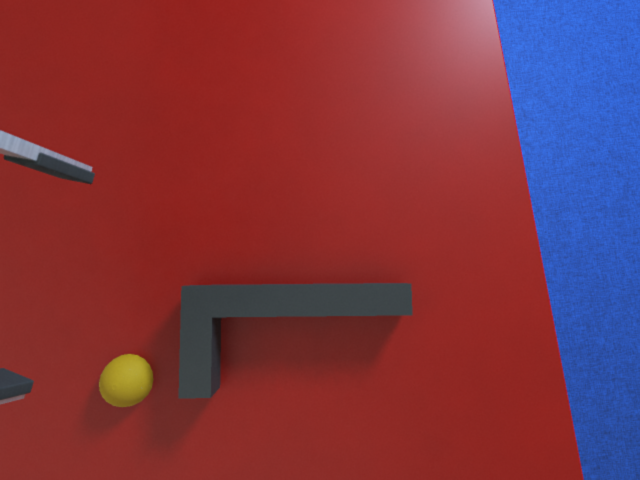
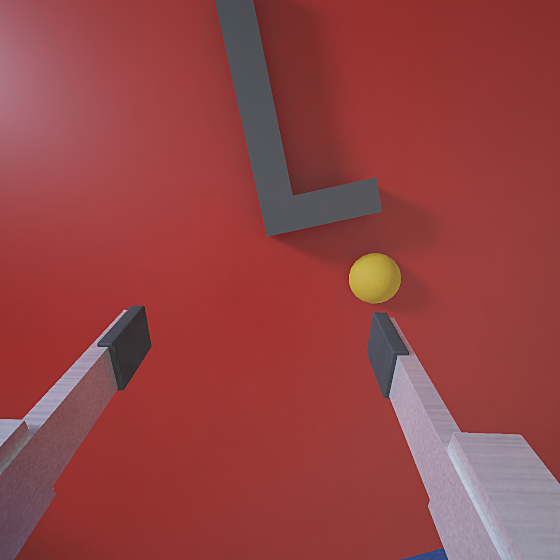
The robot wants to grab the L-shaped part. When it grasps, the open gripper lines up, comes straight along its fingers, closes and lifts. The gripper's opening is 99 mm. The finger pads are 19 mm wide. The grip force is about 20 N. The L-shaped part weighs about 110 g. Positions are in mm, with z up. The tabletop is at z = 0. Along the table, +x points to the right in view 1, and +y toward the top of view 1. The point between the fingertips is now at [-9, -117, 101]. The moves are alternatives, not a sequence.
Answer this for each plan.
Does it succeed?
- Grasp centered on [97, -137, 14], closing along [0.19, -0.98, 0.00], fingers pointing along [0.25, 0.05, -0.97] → Yes
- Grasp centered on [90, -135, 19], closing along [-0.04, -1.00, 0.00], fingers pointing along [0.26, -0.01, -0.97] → Yes
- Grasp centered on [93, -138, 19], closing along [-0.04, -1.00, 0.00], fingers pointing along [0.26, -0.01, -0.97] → Yes
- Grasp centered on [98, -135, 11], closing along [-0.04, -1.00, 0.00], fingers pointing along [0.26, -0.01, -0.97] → Yes
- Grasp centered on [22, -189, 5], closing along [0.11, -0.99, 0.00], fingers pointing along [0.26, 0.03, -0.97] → No
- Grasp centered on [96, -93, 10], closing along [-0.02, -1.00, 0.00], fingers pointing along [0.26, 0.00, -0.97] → No
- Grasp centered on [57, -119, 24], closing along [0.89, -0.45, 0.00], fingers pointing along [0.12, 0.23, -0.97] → No
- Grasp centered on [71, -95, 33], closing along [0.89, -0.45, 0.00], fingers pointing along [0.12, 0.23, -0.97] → No
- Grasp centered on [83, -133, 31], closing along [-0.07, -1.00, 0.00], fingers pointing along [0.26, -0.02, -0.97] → No
